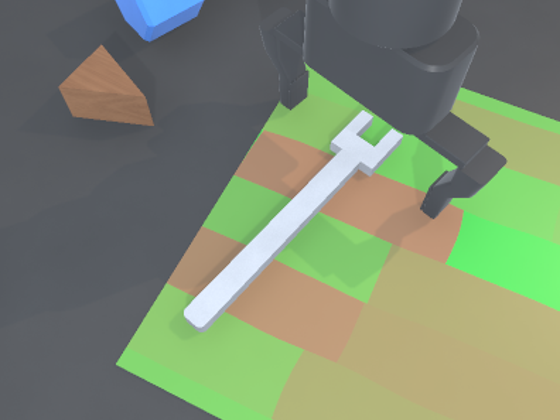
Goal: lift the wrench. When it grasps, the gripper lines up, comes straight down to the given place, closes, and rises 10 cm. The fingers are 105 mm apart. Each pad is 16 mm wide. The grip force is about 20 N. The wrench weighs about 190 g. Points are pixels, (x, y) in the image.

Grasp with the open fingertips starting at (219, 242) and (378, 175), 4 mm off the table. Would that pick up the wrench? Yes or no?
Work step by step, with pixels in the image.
Way in: a finger hits the wrench at (374, 161).
Answer: No
